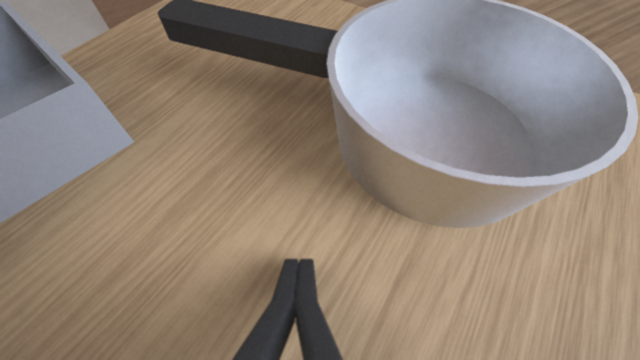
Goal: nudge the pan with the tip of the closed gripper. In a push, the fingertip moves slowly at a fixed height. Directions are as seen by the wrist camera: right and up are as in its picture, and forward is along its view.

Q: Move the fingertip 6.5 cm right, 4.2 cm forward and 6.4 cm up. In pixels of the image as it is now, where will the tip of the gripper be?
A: [416, 137]

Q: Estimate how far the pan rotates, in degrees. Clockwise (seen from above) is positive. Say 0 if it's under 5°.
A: 0

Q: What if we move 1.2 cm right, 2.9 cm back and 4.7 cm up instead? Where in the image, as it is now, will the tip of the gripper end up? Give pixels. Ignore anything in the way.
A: [329, 158]

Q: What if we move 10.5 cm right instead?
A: [540, 270]
